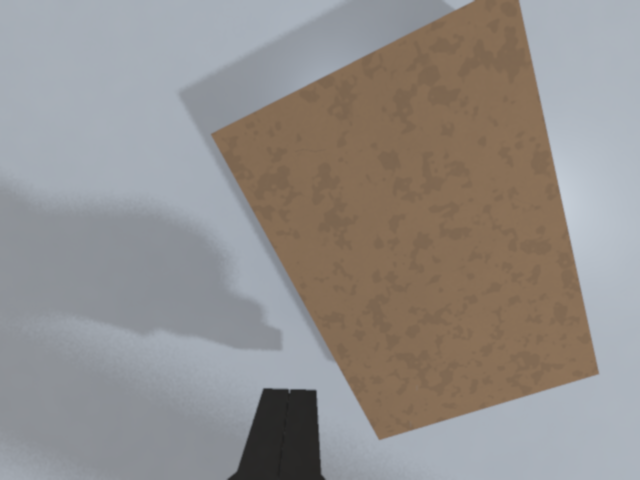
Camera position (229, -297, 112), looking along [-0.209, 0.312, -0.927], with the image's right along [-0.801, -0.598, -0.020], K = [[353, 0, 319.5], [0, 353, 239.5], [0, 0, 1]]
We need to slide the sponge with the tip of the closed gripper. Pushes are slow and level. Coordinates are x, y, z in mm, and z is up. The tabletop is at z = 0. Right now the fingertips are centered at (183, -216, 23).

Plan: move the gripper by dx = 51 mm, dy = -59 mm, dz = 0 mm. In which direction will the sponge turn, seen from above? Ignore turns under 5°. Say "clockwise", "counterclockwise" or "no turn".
clockwise

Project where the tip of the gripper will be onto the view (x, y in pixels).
(258, 160)

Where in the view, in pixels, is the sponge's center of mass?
(416, 246)

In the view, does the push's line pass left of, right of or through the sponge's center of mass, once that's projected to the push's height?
Left of it

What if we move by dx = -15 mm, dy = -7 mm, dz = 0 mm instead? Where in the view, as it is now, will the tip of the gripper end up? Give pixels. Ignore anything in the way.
(338, 408)

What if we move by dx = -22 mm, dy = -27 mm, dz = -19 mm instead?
(385, 343)
